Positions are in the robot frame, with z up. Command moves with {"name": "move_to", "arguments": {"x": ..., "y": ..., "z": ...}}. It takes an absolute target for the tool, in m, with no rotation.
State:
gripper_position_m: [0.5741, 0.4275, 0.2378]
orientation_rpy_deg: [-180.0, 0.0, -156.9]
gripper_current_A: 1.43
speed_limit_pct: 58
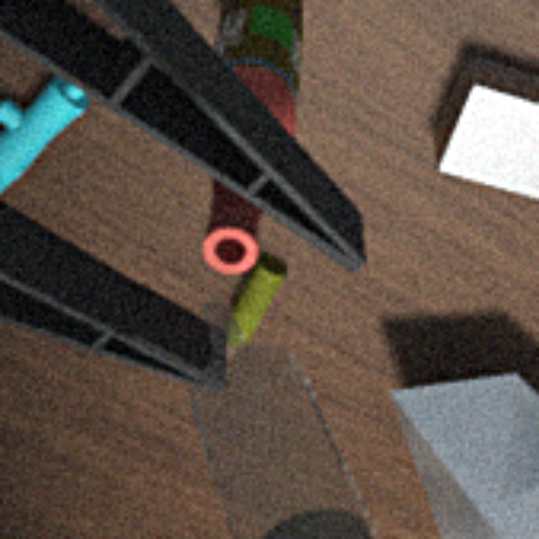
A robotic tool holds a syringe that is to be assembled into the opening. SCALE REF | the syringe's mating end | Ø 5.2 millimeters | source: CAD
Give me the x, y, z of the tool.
[0.5741, 0.4275, 0.2378]

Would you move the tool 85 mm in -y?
{"name": "move_to", "arguments": {"x": 0.5741, "y": 0.3425, "z": 0.2378}}
